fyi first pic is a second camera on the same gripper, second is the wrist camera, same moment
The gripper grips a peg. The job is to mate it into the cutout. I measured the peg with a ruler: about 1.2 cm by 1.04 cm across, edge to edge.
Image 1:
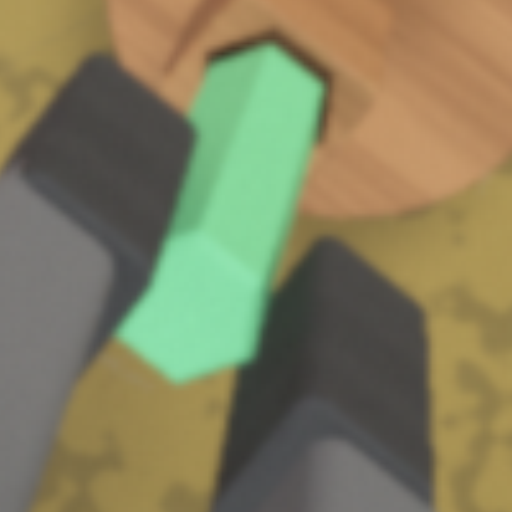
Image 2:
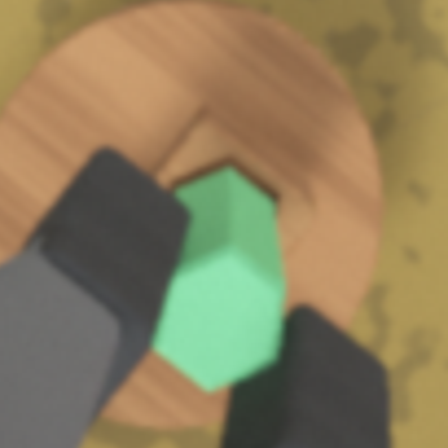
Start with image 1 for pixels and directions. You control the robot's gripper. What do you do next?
It's lined up and straight, so push it straight in.
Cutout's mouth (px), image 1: (265, 97)
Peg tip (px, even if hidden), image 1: (262, 104)
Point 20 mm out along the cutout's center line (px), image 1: (228, 212)
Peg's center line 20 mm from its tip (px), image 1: (222, 212)
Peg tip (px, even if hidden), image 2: (220, 224)
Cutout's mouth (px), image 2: (220, 220)
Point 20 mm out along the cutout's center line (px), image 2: (218, 261)
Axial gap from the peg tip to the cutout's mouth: 1.6 mm
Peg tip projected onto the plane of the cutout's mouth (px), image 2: (220, 221)
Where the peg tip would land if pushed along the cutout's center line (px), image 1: (265, 96)
